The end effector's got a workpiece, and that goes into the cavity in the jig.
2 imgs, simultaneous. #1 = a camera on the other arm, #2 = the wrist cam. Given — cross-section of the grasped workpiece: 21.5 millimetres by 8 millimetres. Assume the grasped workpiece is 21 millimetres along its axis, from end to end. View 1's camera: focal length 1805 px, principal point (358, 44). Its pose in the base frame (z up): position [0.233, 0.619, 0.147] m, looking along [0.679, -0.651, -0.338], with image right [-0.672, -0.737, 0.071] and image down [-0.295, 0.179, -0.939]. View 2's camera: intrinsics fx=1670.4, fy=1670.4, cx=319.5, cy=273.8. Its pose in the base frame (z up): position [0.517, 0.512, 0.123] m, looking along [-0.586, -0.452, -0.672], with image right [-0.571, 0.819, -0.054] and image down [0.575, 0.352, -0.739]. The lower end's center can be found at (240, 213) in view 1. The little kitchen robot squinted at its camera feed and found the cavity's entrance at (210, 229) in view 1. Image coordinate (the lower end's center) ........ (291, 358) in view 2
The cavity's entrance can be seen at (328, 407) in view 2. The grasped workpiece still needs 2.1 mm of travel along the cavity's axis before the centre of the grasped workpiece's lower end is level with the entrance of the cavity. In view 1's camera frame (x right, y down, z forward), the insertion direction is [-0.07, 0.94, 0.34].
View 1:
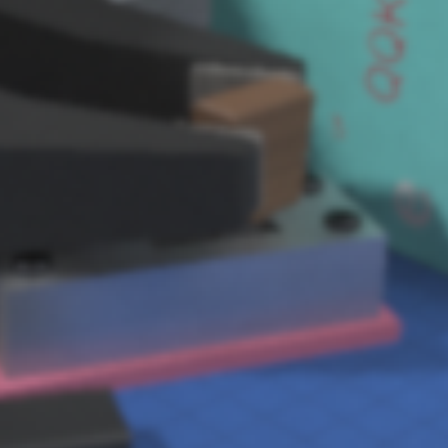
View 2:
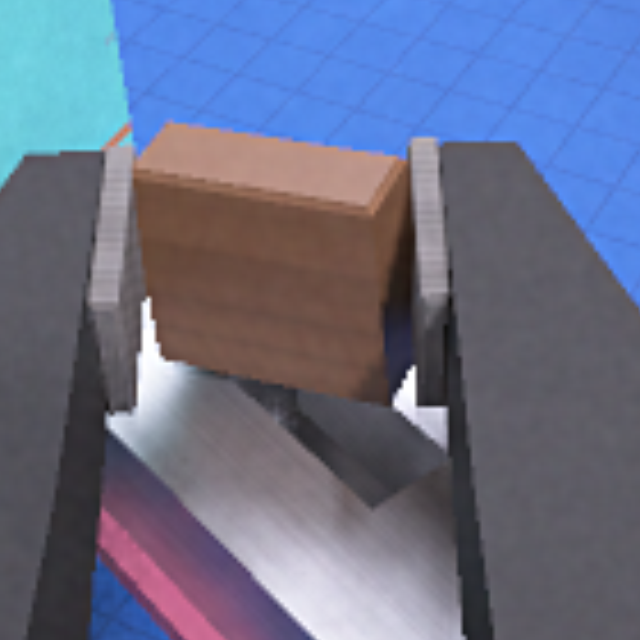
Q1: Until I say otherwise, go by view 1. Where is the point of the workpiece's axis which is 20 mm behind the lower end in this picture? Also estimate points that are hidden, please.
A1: (256, 98)
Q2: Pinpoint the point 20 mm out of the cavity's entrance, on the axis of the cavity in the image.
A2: (215, 114)
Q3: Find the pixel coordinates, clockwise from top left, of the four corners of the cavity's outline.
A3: (136, 226), (263, 209), (284, 231), (154, 249)
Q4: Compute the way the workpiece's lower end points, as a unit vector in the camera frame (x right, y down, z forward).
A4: [-0.15, 0.94, 0.31]
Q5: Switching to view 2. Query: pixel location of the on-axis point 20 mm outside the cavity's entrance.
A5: (316, 231)
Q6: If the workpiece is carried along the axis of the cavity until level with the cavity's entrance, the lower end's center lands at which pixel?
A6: (293, 375)
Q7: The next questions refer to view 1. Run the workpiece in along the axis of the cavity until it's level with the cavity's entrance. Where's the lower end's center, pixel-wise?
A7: (240, 225)
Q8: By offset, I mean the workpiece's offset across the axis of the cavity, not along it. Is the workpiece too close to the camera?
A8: No.
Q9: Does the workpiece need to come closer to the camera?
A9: Yes.
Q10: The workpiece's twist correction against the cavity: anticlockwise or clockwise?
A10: The twist correction is clockwise.
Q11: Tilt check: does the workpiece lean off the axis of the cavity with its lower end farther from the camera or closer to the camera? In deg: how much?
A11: Closer, 1°
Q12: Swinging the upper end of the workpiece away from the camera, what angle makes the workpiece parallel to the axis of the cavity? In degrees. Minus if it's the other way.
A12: -1
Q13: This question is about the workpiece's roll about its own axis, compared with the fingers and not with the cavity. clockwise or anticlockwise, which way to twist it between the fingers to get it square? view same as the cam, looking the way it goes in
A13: anticlockwise
